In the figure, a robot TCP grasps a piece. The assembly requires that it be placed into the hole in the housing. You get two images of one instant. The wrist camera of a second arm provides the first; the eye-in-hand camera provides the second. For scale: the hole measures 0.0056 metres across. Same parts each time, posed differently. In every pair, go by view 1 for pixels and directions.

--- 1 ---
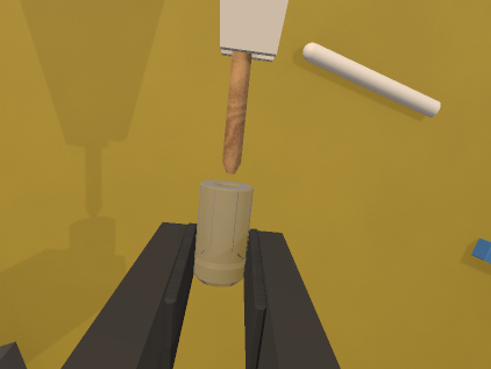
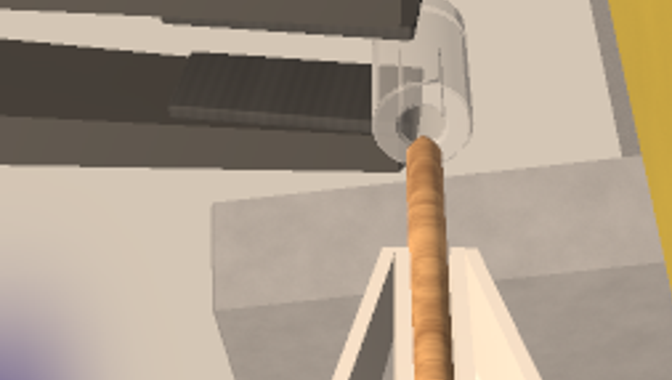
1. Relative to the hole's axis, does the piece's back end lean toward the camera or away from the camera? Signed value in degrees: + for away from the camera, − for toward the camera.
-0.2
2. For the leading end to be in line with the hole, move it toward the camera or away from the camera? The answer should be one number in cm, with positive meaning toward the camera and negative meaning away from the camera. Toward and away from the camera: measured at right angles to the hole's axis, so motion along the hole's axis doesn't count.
0.00
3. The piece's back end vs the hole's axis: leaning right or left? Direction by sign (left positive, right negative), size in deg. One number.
0.1
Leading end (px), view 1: (230, 173)
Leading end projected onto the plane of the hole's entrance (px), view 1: (229, 184)

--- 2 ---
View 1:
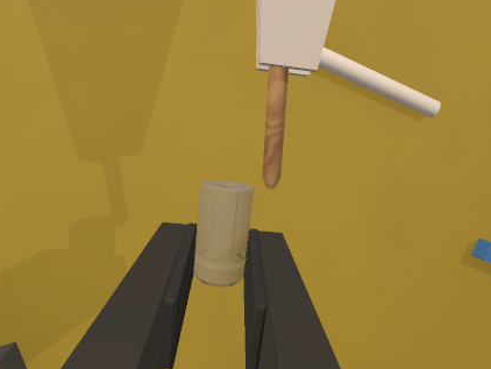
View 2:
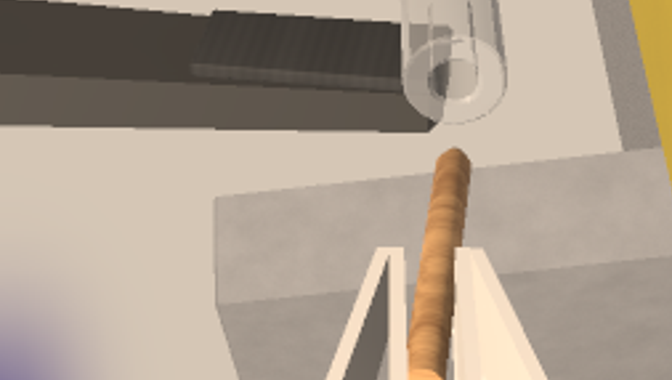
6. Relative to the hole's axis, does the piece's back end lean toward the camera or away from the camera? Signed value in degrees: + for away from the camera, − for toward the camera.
-6.9
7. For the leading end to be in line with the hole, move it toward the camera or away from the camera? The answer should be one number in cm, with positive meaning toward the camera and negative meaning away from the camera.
0.09
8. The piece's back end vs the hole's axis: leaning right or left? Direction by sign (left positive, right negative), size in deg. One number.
3.4
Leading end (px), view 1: (270, 187)
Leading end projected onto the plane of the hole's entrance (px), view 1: (270, 188)

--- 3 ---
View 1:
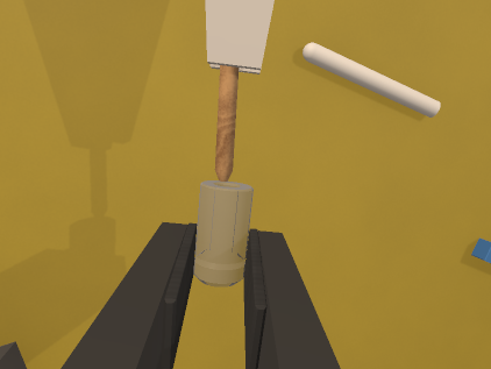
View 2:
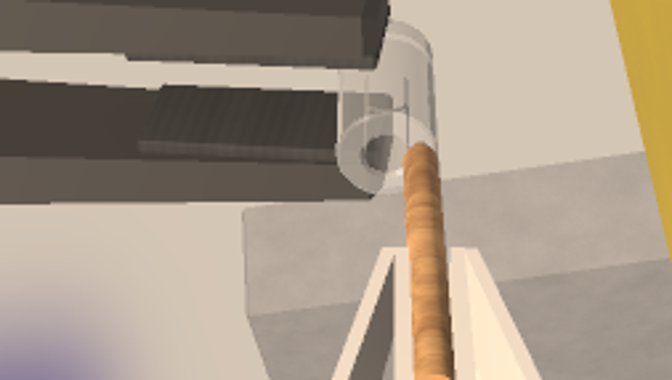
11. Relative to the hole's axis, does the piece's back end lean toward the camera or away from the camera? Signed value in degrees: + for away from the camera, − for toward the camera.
0.6
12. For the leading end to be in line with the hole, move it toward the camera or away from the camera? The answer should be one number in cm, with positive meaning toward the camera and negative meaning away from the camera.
0.41
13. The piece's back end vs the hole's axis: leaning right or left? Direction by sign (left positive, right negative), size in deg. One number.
2.1
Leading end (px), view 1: (223, 181)
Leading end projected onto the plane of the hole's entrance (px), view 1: (223, 181)
